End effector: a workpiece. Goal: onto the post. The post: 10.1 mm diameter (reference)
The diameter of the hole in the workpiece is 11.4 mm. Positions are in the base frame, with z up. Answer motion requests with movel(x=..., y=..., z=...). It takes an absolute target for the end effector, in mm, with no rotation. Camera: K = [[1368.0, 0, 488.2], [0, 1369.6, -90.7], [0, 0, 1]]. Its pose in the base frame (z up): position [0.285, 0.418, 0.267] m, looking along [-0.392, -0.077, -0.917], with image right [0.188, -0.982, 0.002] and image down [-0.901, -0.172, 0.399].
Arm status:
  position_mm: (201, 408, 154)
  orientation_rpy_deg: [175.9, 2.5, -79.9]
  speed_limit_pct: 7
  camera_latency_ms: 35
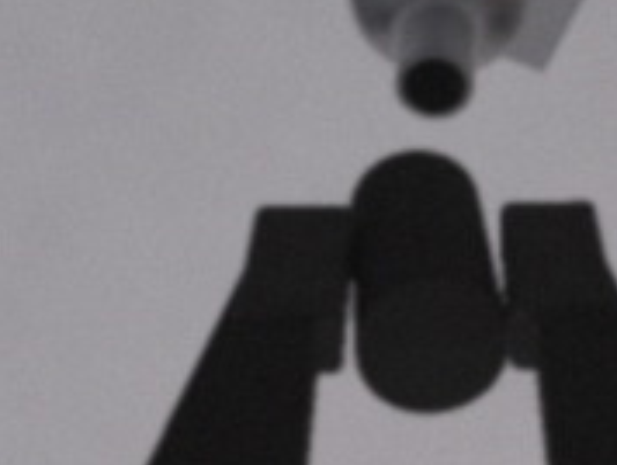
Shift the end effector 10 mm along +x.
movel(x=211, y=408, z=154)
